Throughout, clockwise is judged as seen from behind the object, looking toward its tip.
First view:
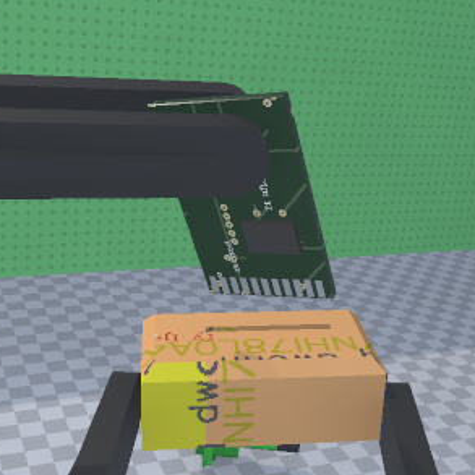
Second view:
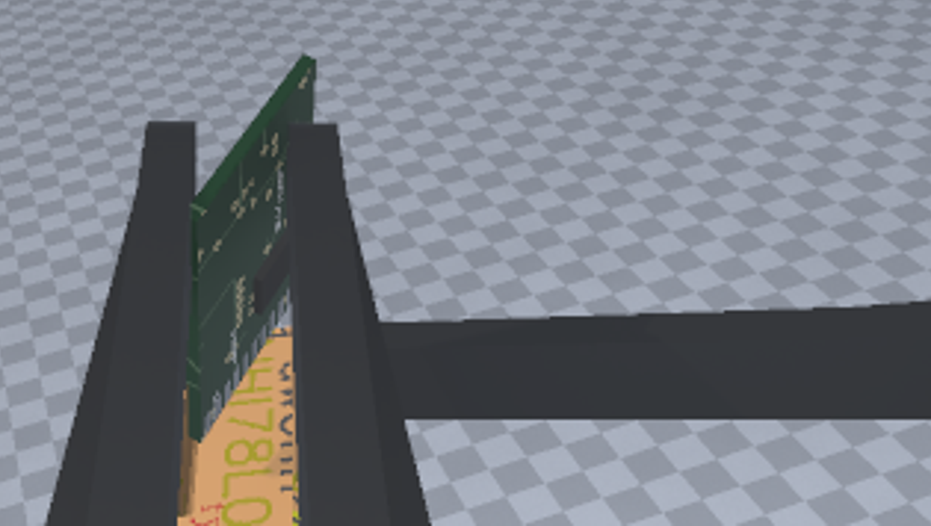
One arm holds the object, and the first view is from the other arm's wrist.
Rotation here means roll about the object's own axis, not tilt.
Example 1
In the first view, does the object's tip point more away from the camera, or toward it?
Away
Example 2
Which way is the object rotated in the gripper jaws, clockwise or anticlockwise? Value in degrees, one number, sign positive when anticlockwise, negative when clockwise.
-30
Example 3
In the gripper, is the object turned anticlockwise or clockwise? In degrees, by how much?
Clockwise, 30 degrees
